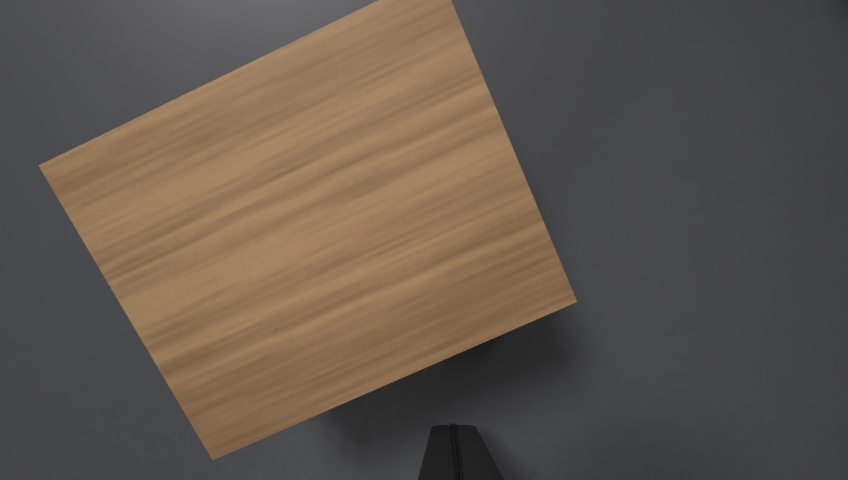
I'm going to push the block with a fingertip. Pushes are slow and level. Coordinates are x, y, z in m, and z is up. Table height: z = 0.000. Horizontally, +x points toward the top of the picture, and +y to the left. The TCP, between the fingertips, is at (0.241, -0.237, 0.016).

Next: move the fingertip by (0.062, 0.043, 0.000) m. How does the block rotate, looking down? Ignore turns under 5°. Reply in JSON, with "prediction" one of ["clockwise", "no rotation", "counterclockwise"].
{"prediction": "clockwise"}
